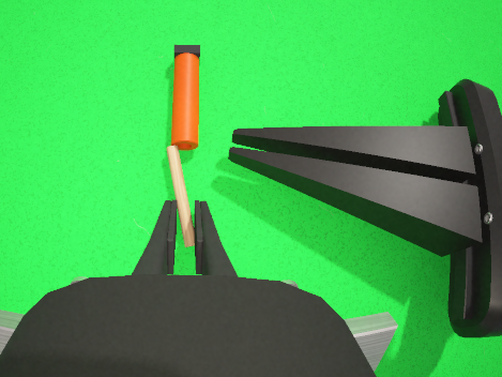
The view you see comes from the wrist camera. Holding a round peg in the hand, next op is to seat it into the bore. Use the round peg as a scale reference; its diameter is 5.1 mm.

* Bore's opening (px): (184, 146)
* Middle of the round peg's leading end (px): (172, 147)
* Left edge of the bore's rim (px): (177, 145)
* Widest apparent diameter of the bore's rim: 14 px
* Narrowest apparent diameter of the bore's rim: 5 px
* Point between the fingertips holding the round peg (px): (185, 214)
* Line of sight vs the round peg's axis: 71°
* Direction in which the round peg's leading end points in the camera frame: [-0.19, -0.95, 0.25]
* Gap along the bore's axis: 1 mm
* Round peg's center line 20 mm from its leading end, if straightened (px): (170, 192)
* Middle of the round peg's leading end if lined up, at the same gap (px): (184, 147)
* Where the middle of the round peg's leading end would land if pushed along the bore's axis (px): (172, 146)
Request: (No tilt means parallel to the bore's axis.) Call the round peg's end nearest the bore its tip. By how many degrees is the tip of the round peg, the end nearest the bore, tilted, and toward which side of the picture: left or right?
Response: 12° to the left
